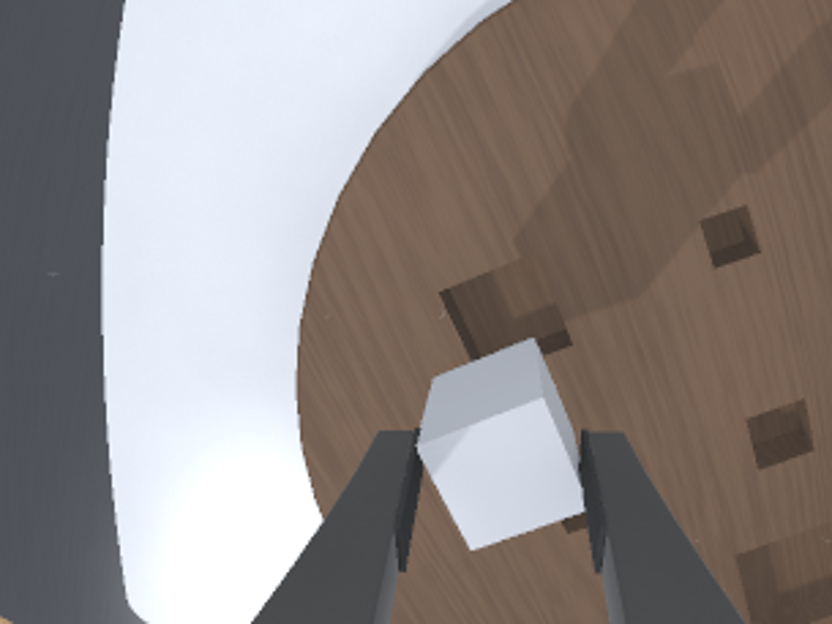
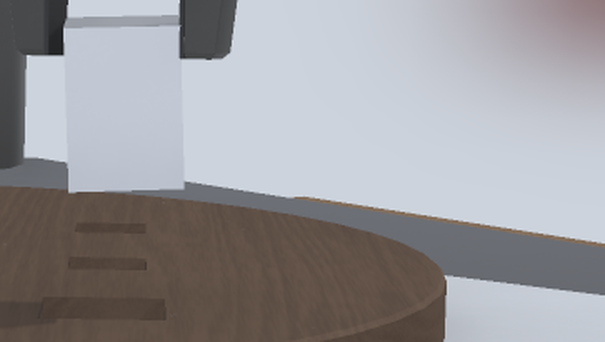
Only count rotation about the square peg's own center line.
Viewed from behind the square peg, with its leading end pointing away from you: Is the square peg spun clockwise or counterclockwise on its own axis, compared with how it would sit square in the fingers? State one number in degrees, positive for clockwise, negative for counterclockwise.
-23
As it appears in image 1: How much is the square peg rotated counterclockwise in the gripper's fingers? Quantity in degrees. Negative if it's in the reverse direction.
23
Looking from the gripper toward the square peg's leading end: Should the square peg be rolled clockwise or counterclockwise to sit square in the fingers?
Clockwise
